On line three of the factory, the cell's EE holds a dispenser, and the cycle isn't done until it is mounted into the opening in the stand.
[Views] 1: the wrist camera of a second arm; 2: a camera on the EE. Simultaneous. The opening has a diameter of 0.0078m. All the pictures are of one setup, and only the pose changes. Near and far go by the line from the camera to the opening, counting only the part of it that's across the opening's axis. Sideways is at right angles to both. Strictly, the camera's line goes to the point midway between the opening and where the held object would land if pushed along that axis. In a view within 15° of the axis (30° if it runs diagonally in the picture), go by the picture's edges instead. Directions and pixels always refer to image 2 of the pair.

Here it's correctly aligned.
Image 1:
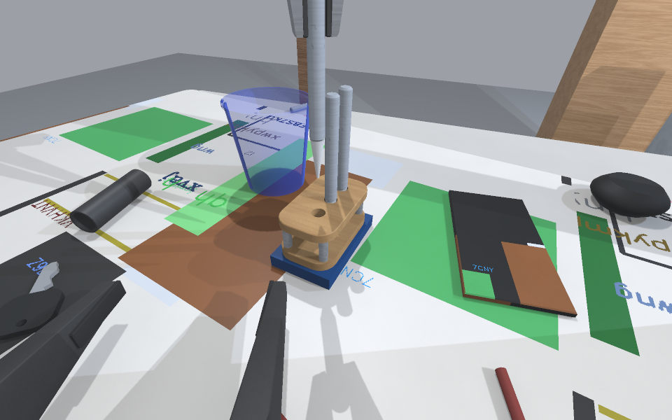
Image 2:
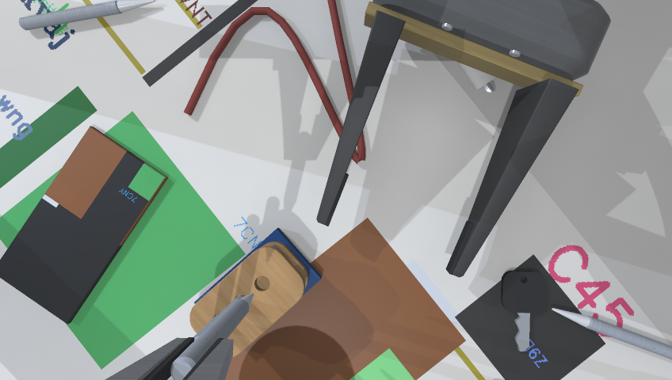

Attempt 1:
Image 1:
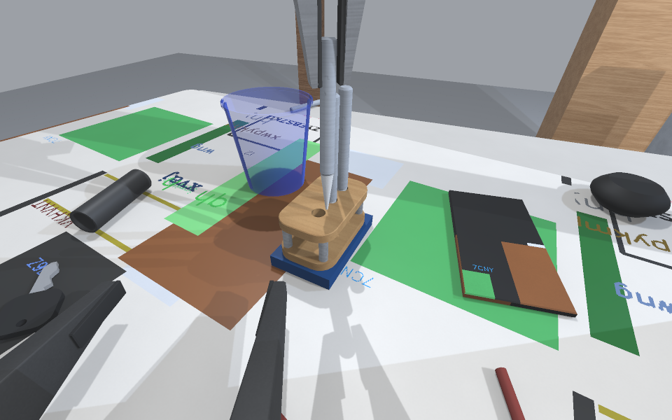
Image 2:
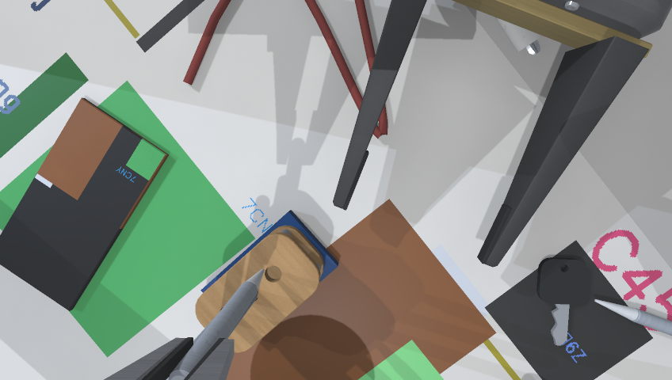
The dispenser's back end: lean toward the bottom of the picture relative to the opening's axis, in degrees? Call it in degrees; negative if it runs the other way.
6
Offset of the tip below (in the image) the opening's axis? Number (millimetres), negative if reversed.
-2.8
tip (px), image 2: (263, 269)
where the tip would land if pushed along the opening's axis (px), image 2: (264, 267)
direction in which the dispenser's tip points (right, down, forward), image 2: [0.09, -0.17, 0.98]
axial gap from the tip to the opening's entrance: 3.6 mm

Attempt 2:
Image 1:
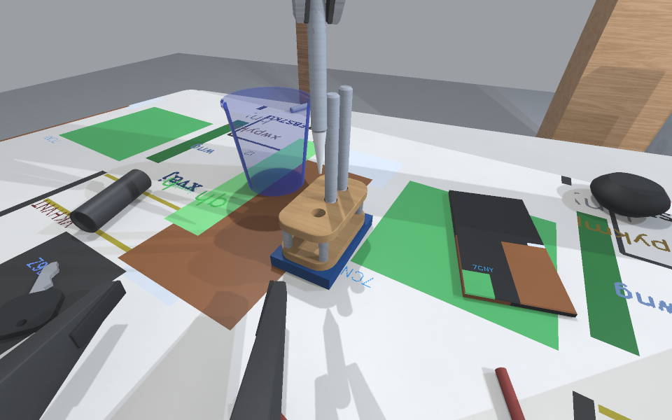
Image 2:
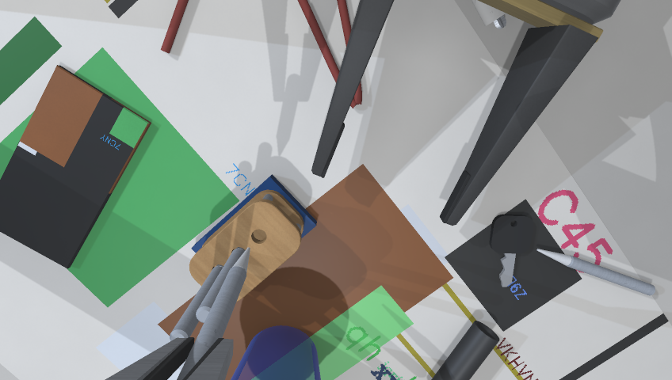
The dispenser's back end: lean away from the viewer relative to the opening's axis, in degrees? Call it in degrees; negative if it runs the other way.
6
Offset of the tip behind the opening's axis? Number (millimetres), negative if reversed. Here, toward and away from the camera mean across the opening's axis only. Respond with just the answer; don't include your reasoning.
-3.9
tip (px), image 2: (248, 248)
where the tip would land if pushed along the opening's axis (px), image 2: (259, 228)
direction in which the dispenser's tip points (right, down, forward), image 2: [0.00, -0.33, 0.94]
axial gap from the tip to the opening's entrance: 26.8 mm

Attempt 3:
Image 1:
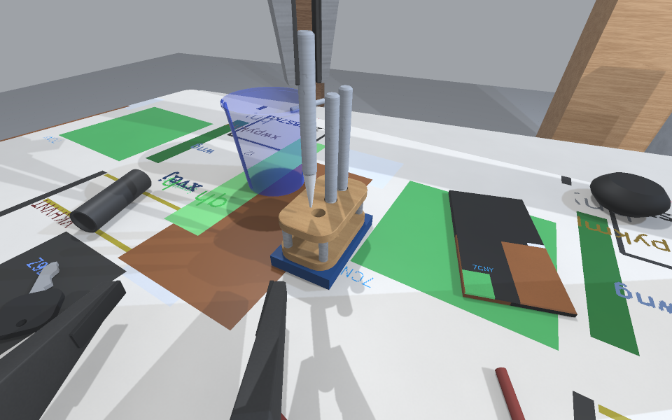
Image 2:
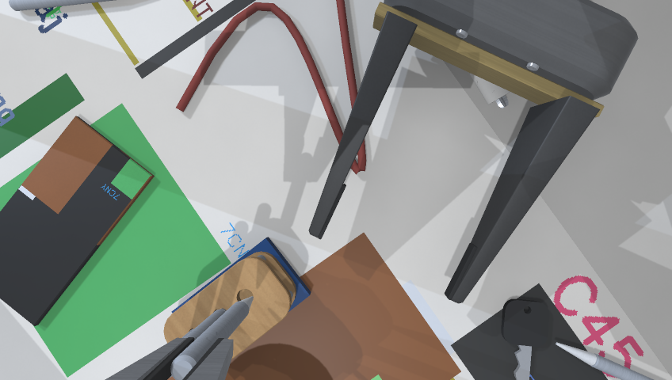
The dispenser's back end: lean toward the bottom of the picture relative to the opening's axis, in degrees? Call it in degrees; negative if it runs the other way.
0
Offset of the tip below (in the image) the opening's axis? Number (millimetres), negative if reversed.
-1.3
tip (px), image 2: (252, 297)
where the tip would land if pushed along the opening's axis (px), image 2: (255, 294)
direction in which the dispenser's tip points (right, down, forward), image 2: [0.01, 0.03, 1.00]
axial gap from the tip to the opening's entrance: 6.1 mm

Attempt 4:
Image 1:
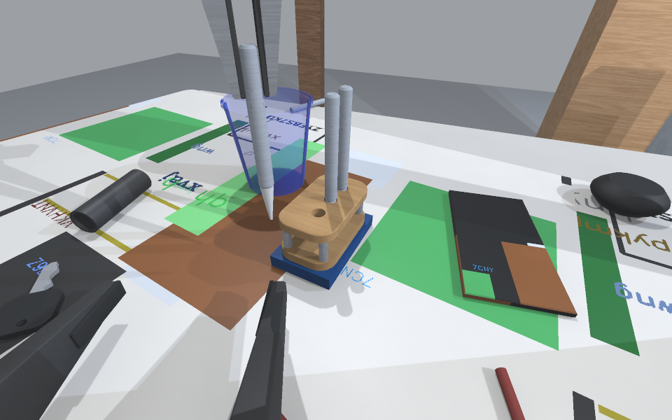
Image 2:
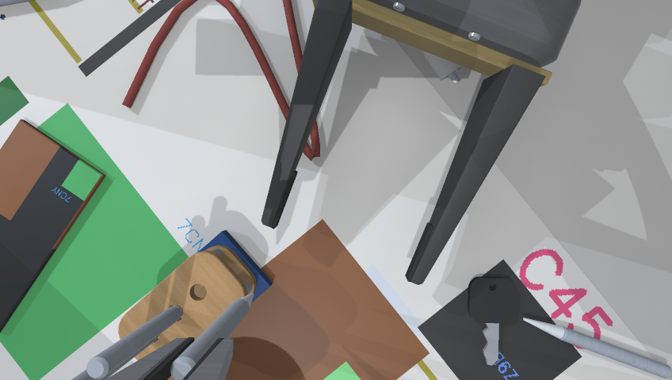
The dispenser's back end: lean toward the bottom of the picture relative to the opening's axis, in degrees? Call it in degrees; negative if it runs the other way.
0
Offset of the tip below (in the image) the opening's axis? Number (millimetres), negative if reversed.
0.3
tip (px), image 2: (252, 294)
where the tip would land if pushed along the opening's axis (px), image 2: (253, 293)
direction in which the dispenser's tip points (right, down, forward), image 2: [0.02, 0.01, 1.00]
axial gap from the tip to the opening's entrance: 2.2 mm

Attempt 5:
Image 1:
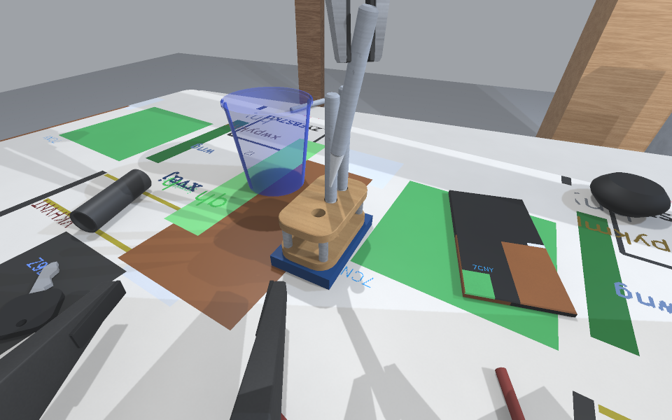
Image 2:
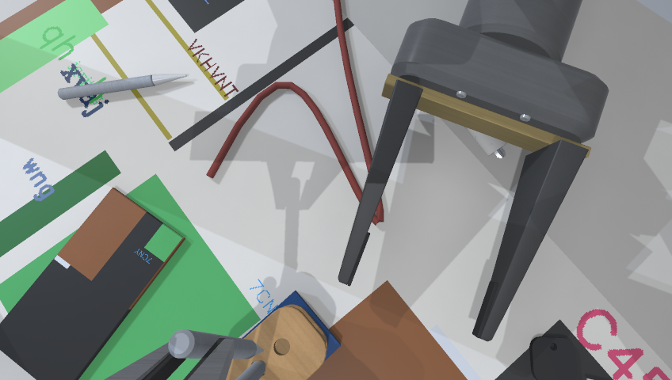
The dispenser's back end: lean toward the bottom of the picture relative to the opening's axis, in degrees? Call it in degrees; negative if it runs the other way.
-10
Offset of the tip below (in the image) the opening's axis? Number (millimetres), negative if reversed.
-0.8
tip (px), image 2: (262, 350)
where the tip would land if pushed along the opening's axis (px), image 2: (268, 345)
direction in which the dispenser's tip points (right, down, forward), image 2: [0.10, 0.39, 0.92]
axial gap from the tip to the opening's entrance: 15.9 mm
